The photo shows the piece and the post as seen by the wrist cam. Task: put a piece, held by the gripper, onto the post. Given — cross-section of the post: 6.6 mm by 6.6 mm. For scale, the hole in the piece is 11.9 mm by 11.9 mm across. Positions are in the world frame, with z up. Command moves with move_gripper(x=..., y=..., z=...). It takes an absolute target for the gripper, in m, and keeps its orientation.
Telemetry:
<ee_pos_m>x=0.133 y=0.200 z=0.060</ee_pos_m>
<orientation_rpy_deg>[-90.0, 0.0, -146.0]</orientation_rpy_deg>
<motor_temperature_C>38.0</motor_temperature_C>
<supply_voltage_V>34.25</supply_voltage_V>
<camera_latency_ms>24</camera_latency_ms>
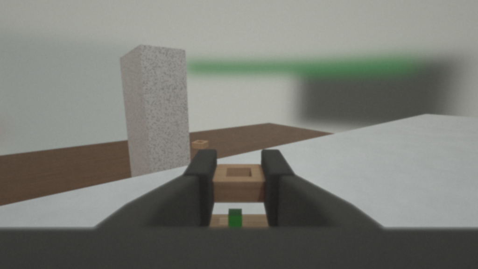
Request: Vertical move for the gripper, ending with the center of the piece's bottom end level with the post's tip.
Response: move_gripper(x=0.133, y=0.200, z=0.051)
